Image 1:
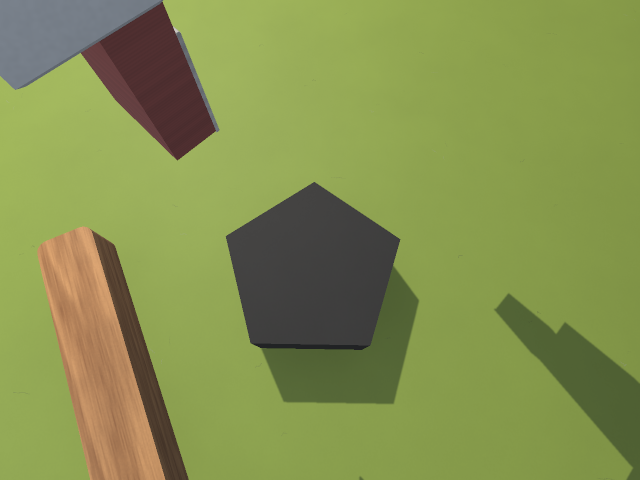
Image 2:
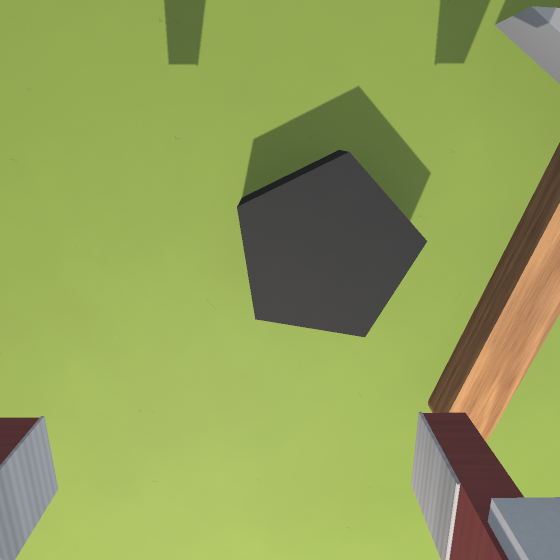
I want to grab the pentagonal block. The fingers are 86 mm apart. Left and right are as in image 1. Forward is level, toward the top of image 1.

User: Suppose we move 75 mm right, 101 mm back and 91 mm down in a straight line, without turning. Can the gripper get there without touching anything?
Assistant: Yes
